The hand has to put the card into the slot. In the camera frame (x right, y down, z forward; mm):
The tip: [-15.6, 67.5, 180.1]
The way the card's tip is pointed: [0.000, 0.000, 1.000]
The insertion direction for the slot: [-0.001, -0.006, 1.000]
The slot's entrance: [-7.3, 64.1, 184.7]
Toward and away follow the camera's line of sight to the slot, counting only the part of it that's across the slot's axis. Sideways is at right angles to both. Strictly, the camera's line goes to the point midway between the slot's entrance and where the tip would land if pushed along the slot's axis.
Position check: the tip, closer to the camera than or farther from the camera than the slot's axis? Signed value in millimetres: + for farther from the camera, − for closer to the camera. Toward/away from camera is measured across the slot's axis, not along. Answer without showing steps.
5
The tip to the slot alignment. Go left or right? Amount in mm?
8 mm right
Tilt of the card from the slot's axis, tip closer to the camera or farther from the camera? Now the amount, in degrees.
0 degrees
